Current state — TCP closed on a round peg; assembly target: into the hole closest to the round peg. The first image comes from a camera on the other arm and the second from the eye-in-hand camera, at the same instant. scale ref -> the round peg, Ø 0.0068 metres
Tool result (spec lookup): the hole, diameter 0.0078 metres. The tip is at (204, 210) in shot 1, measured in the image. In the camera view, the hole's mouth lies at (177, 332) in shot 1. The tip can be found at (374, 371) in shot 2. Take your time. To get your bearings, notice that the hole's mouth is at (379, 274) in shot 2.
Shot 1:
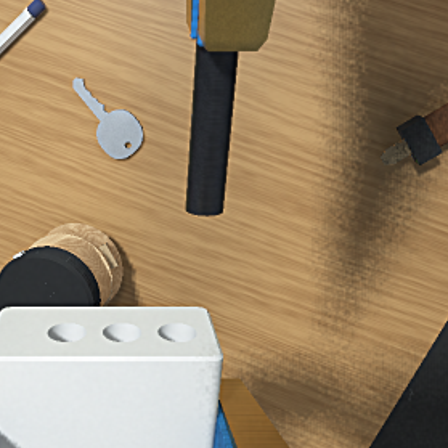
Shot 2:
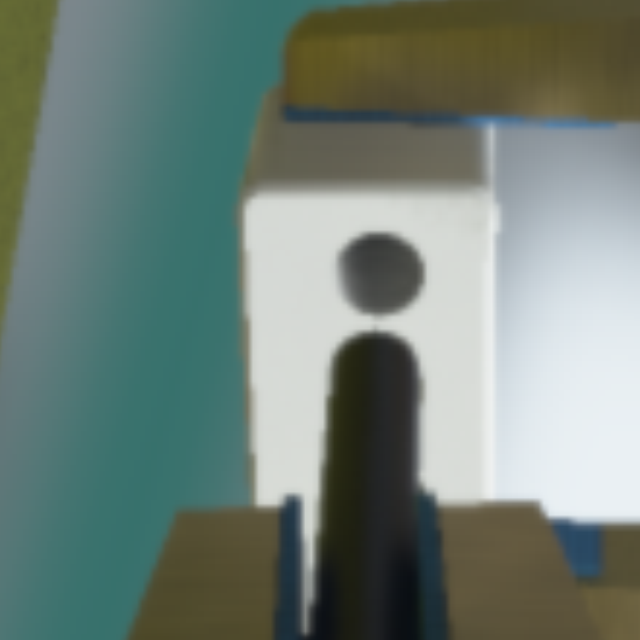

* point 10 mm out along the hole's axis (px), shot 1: (180, 287)
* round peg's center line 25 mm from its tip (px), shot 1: (216, 59)
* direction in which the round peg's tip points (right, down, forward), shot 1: [0.00, 0.87, 0.49]
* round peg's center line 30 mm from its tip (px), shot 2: (365, 583)
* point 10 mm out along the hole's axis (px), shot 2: (375, 324)
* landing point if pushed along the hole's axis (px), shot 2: (385, 238)
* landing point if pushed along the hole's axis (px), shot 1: (194, 333)

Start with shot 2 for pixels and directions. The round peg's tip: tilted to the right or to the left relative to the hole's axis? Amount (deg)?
left, 1°

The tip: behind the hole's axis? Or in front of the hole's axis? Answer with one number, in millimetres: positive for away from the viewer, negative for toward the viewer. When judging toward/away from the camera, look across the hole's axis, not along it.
-3.4

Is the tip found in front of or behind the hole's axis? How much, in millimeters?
in front, 3.4 mm
